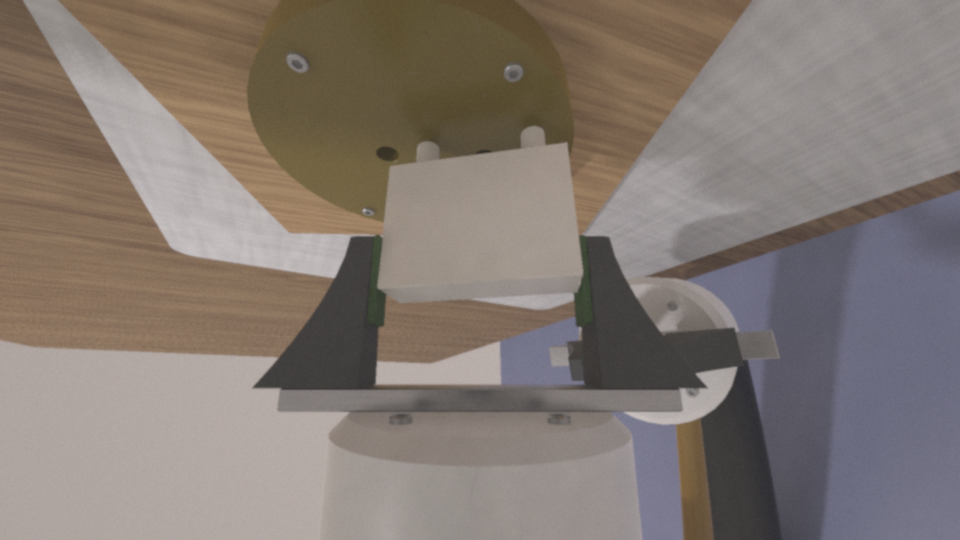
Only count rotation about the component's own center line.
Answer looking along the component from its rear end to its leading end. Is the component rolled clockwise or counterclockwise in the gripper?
counterclockwise

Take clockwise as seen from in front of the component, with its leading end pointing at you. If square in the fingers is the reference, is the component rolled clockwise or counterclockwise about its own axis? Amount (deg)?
clockwise, 11 degrees
